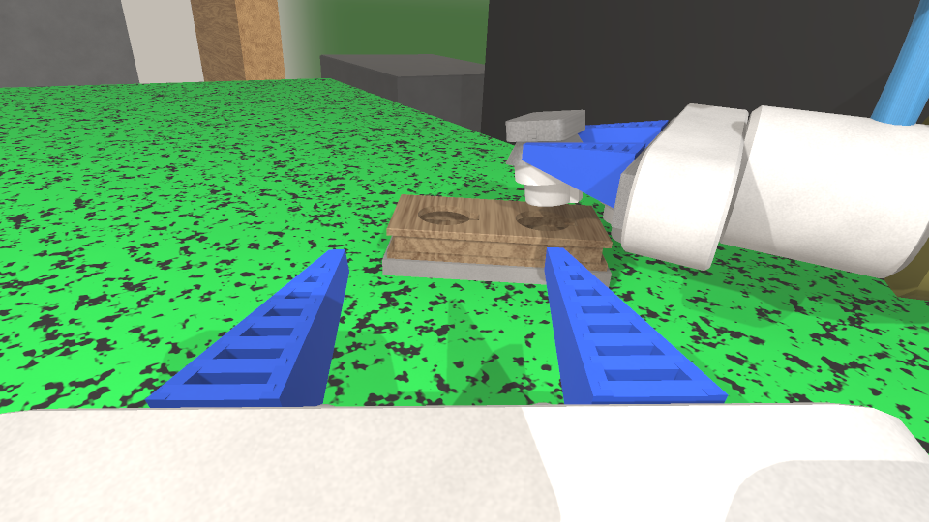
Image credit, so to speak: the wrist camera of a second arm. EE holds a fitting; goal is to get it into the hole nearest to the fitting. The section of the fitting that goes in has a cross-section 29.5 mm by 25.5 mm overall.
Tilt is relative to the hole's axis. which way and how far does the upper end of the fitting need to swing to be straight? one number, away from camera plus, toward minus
-5°
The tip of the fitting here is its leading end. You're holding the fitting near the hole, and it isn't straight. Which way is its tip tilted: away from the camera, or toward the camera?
toward
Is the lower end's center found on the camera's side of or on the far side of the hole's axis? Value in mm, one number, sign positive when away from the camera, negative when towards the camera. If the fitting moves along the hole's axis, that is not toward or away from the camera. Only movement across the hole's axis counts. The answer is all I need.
+1.7
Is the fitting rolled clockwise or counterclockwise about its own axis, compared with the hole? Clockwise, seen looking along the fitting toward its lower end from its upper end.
Clockwise
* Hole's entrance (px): [542, 220]
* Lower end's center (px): [549, 200]
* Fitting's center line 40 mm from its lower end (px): [546, 122]
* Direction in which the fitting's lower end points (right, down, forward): [0.09, 0.93, 0.35]
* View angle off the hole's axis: 68°
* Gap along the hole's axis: 11.1 mm
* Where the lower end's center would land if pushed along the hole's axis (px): [546, 219]
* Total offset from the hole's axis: 2.9 mm
